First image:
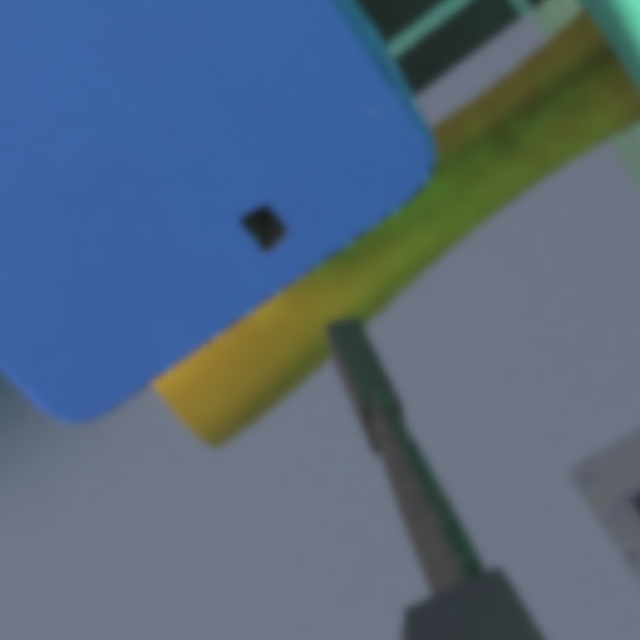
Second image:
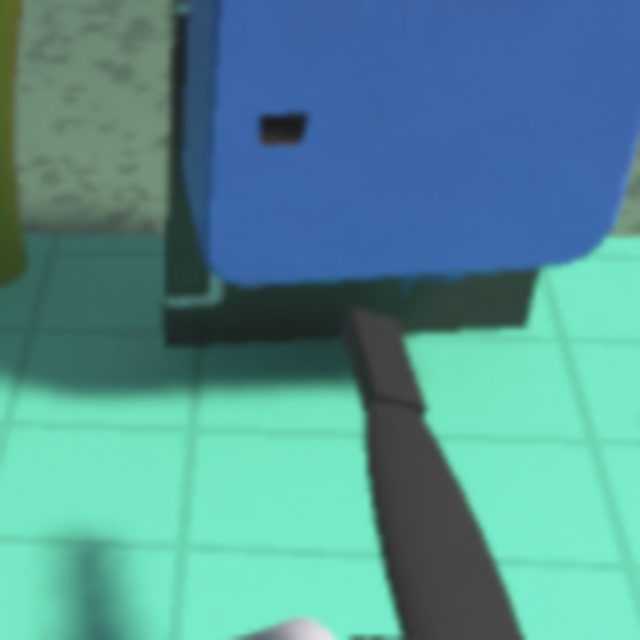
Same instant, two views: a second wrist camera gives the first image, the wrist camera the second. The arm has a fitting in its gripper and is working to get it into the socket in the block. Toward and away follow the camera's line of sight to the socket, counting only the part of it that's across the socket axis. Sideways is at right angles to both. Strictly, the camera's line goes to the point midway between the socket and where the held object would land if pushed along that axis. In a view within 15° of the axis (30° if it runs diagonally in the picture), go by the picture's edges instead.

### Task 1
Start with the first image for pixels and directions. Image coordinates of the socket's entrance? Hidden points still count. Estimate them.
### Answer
(265, 227)
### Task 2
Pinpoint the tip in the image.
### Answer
(347, 340)
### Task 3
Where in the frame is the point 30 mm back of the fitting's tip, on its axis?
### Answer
(428, 517)
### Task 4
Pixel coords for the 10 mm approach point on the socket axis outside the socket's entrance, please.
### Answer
(276, 267)
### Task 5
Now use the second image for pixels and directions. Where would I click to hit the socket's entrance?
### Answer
(282, 129)
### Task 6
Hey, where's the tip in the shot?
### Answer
(367, 327)
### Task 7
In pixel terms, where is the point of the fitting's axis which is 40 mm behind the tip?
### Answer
(446, 584)
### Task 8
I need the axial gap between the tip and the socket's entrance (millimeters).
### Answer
38.1 mm
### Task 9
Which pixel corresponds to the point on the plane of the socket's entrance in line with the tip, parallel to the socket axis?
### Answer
(309, 176)
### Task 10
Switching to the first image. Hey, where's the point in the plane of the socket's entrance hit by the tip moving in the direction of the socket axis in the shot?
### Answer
(291, 172)
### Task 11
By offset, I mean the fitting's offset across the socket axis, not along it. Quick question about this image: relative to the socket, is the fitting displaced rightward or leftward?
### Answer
It's displaced rightward.
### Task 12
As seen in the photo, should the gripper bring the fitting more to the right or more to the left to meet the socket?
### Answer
It should bring it more to the left.
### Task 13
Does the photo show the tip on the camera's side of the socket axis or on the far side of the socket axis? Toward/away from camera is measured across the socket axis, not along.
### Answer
Camera's side
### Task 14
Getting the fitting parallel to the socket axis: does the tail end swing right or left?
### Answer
Left
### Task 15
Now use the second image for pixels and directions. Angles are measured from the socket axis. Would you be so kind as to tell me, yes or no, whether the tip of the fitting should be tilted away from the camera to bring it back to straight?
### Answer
Yes
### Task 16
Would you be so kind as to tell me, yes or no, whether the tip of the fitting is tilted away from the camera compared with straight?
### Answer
No
